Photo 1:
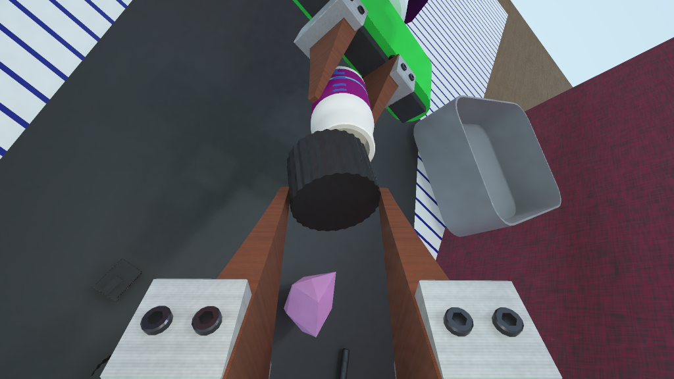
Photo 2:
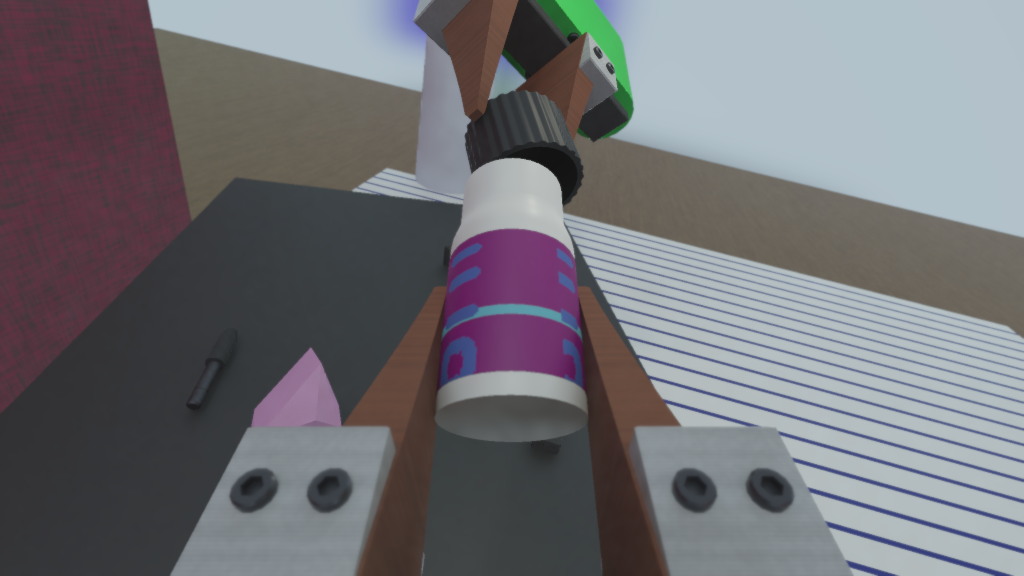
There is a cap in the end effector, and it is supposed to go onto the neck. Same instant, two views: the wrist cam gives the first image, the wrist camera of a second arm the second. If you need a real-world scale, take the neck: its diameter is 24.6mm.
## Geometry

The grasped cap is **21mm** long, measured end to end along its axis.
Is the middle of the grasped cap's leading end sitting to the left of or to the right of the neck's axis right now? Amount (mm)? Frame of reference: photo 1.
left, 7 mm
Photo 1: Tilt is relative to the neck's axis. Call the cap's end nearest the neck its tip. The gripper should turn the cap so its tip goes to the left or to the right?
So the tip goes to the right.
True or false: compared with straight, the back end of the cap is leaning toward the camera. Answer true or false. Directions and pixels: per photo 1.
false
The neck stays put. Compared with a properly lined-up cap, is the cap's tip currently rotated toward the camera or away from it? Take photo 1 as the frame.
The tip is rotated 9° toward the camera.
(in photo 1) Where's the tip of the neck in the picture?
(344, 151)
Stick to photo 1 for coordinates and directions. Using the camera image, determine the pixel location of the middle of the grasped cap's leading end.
(327, 161)
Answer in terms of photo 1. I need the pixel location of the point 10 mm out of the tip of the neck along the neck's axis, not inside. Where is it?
(345, 166)
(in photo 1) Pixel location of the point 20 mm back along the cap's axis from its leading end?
(336, 202)
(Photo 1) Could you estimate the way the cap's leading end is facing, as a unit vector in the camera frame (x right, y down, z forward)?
[-0.16, -0.74, 0.65]
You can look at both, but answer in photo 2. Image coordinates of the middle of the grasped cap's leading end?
(530, 186)
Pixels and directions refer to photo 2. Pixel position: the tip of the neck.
(512, 194)
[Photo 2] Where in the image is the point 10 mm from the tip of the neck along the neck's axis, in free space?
(512, 167)
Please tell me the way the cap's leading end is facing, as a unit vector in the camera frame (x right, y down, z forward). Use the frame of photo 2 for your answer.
[0.20, 0.82, -0.53]
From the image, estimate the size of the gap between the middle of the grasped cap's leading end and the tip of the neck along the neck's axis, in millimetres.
8 mm
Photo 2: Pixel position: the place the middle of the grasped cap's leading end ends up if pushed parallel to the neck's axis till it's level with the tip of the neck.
(531, 207)
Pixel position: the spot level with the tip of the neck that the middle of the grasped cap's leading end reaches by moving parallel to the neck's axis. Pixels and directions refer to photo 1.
(327, 150)
